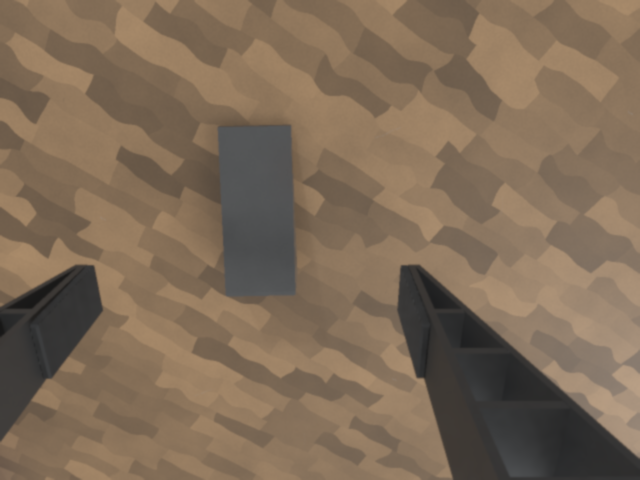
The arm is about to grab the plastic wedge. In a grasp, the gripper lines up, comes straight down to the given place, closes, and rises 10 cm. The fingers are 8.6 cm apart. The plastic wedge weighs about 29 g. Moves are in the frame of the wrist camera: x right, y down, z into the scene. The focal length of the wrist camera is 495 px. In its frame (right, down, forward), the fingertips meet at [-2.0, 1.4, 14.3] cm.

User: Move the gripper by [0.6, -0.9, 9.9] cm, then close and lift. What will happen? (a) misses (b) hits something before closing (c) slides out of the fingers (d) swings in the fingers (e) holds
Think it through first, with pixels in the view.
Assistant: Open fingertips: [201, 249] and [377, 249]
Their height above the table: 0.6 cm
Way in: clear.
The fingers overlap it by 1.5 cm from their tips.
Width at the pads: 3.4 cm
Once gripped, the pads press on it about 5° from head-on.
Weight: about 29 g
Center of mass: [260, 228], 1.2 cm horizontally from the middle of where it's gripped
The pads can hold that.
Answer: e
